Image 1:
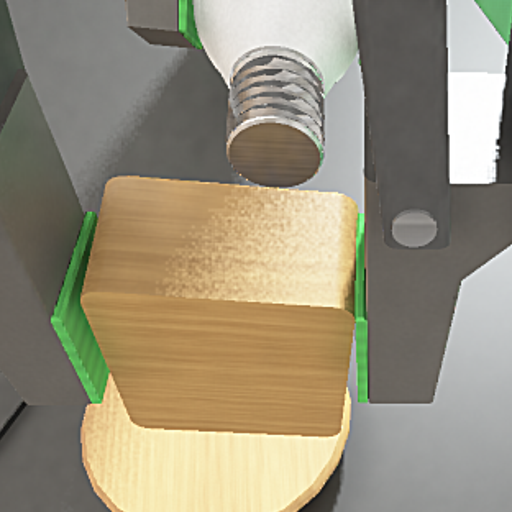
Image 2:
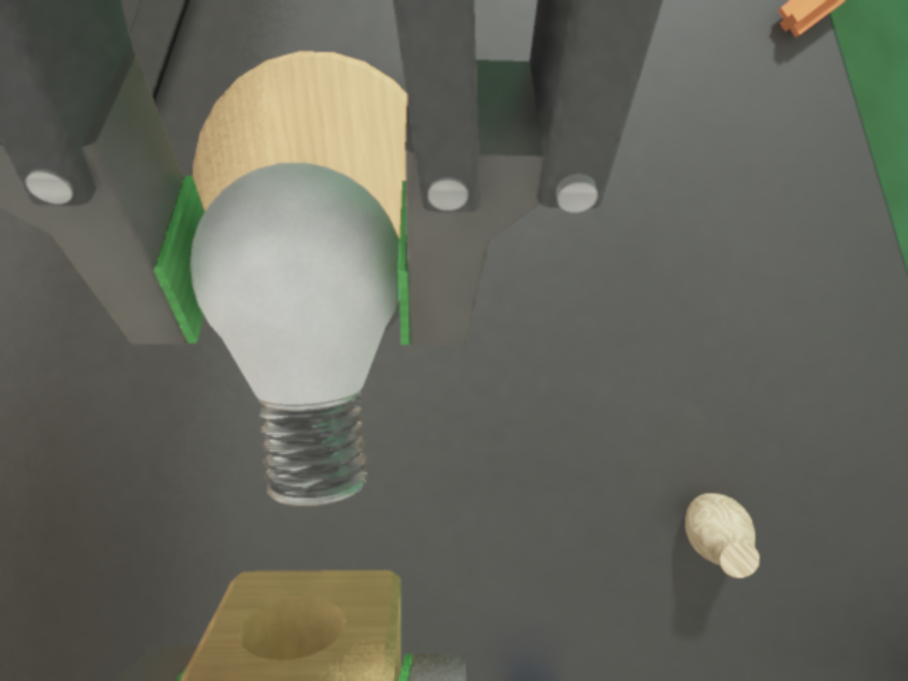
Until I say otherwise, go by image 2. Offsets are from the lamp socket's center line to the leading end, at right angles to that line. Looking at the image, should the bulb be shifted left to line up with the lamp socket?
Yes
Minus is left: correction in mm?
-4.8 mm
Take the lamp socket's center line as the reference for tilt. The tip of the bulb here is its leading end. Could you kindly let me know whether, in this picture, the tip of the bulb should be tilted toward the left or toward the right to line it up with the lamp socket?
The tip should be tilted toward the left.
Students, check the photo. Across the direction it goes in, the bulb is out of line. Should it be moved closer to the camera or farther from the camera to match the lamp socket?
Closer
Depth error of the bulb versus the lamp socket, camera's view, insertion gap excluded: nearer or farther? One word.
farther
